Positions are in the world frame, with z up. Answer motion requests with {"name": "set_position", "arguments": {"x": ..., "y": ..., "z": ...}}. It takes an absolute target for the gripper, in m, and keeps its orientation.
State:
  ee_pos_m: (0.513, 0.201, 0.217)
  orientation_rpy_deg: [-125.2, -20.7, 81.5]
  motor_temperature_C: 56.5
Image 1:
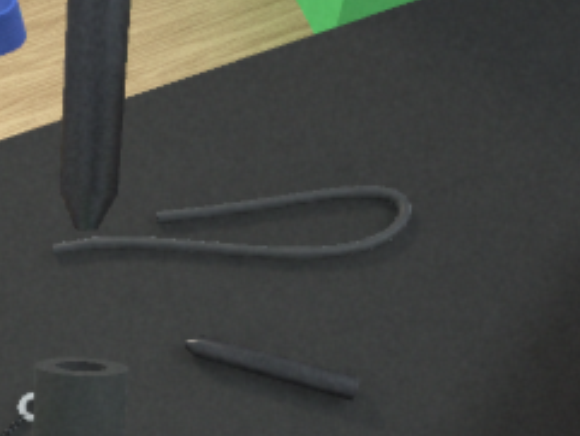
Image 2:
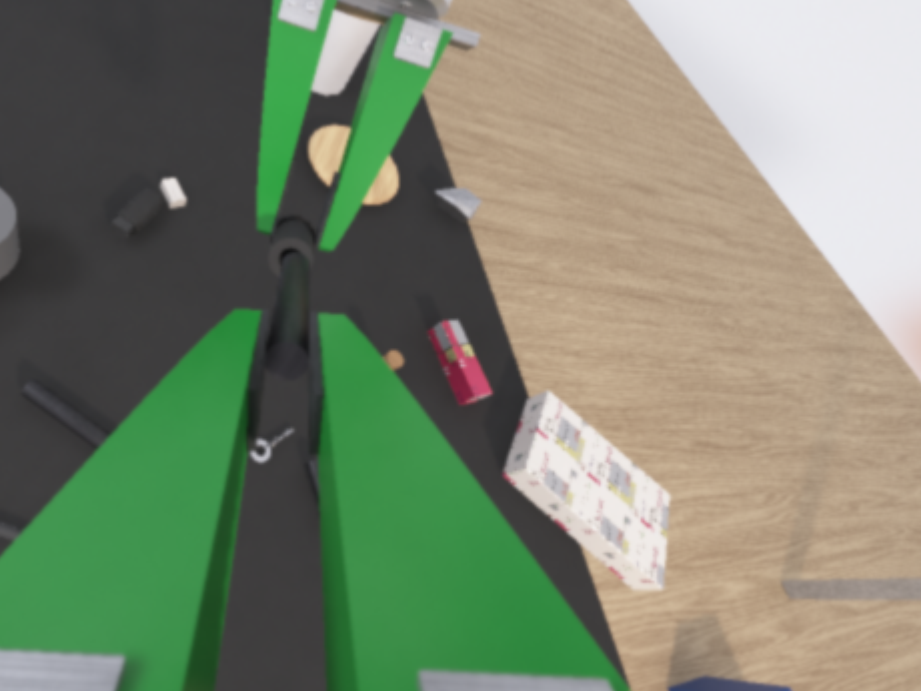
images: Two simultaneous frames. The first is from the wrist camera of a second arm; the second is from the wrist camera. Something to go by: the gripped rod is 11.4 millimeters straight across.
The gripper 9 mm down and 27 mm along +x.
{"name": "set_position", "arguments": {"x": 0.540, "y": 0.201, "z": 0.208}}
